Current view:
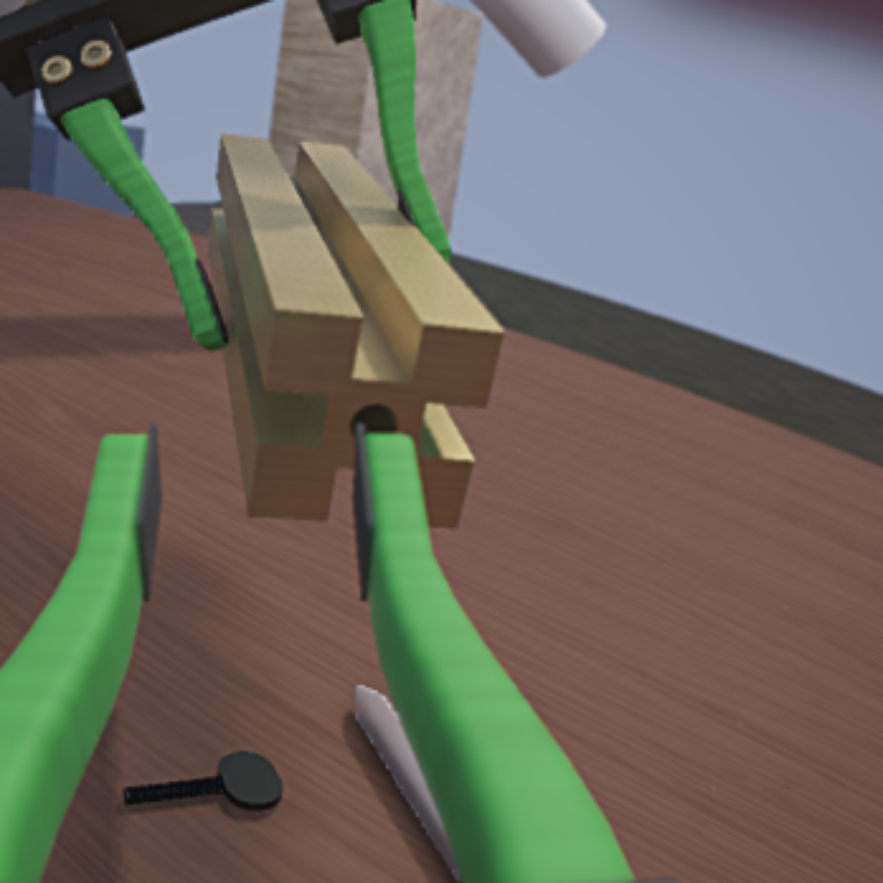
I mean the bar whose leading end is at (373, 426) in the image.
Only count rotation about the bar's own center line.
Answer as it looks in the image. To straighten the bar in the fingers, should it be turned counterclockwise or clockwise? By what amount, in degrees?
Counterclockwise, 26°

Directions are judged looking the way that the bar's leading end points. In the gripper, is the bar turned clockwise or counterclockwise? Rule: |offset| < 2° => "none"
Counterclockwise

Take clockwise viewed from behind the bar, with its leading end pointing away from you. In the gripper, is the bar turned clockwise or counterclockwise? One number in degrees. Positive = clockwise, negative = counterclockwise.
-26

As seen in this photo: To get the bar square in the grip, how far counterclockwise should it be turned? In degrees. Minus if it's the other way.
26
